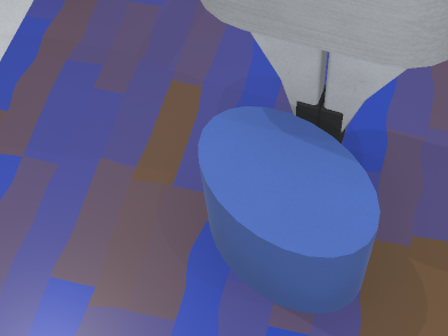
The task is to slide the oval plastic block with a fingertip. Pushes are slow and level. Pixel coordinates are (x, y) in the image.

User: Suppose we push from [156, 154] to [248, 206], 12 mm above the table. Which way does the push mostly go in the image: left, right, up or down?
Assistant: right

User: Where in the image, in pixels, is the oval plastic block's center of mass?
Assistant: [285, 212]

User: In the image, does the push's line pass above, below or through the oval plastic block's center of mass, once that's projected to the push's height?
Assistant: Through it

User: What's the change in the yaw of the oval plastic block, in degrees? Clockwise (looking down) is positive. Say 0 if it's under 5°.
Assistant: 0
